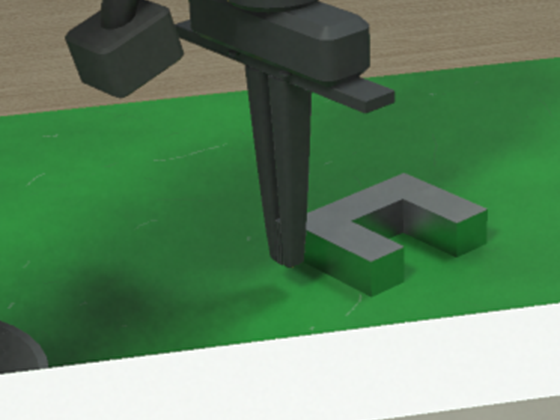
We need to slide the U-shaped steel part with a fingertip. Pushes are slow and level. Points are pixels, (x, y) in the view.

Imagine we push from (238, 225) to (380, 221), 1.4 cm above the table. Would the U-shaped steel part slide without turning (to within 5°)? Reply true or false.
false
